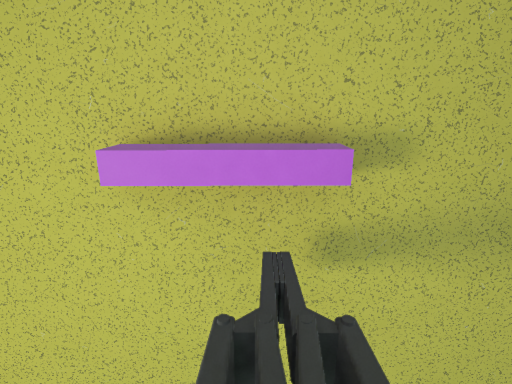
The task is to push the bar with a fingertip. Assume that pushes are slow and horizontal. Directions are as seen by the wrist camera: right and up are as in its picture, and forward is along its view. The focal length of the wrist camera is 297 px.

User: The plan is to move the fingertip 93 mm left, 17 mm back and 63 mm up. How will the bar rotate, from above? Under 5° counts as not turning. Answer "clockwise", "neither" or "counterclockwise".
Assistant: clockwise

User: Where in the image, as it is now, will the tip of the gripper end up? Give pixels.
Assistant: (93, 154)

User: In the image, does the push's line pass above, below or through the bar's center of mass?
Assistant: Below it

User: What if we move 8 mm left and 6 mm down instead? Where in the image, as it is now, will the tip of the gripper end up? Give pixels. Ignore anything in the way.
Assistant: (260, 280)

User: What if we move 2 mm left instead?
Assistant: (272, 270)

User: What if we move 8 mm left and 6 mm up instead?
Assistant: (262, 260)
